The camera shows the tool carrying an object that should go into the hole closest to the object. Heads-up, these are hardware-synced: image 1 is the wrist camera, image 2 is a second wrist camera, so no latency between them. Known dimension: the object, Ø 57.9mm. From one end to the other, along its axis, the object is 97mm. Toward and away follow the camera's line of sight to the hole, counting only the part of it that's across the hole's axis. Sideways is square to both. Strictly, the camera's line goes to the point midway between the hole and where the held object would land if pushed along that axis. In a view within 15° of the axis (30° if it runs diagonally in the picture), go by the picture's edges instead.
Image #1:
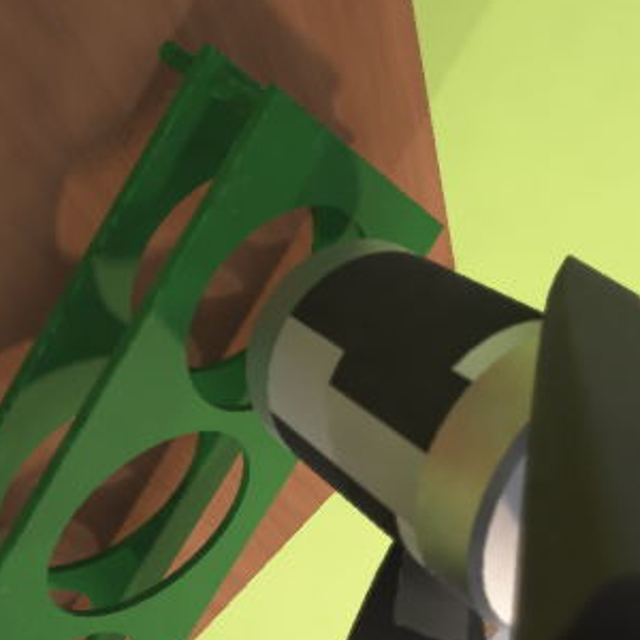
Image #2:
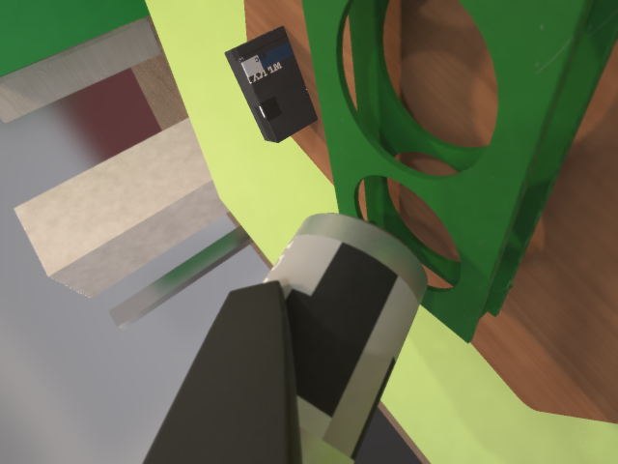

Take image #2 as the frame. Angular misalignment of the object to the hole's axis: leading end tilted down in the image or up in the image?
Up
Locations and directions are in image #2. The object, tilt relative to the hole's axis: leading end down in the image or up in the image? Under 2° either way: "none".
Up
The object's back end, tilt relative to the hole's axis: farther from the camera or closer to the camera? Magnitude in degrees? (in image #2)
7° closer
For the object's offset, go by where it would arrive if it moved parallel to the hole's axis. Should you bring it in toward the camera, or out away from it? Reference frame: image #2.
In toward the camera
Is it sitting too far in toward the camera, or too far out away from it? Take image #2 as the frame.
Too far out away from it
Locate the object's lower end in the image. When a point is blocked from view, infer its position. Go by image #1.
[351, 350]
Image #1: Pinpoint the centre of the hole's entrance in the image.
[287, 313]
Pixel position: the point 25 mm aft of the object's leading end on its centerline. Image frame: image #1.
[408, 387]
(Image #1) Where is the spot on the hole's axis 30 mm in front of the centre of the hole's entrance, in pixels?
[373, 376]
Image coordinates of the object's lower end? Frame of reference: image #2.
[362, 255]
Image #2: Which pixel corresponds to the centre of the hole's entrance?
[401, 235]
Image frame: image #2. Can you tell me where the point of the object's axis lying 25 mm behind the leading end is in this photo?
[335, 305]
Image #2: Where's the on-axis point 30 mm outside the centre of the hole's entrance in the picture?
[348, 276]
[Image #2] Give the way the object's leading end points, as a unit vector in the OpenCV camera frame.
[0.49, -0.76, 0.43]
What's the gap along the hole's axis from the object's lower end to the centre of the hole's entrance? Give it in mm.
18 mm
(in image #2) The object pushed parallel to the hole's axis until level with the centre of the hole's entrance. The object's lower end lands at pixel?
[392, 231]
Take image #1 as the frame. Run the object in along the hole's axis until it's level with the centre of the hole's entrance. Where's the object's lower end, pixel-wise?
[300, 313]
